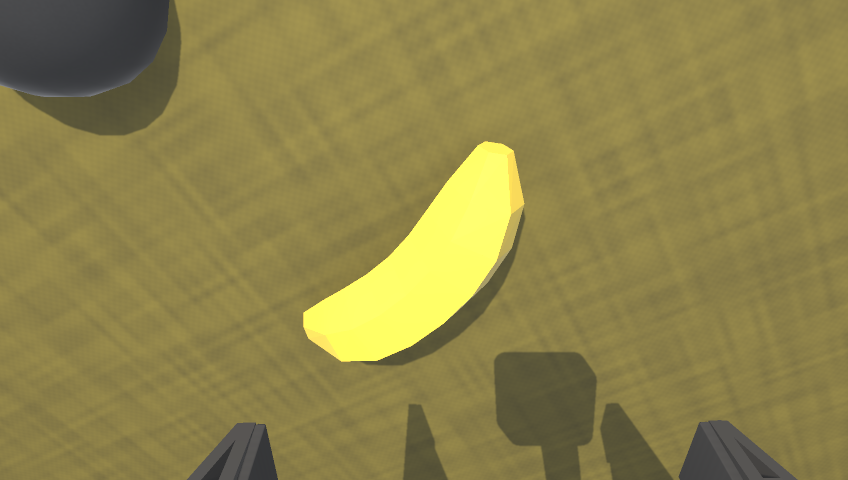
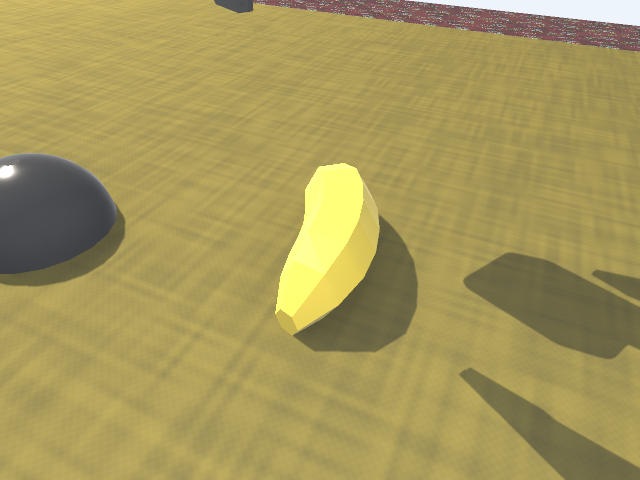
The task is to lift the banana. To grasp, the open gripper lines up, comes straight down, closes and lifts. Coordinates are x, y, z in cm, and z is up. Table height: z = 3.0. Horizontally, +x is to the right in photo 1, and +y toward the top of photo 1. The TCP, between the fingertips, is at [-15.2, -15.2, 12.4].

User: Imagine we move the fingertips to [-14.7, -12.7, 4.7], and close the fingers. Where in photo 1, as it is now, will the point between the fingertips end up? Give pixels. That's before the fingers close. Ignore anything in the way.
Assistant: [476, 155]

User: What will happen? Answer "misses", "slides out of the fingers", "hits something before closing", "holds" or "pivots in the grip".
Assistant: misses
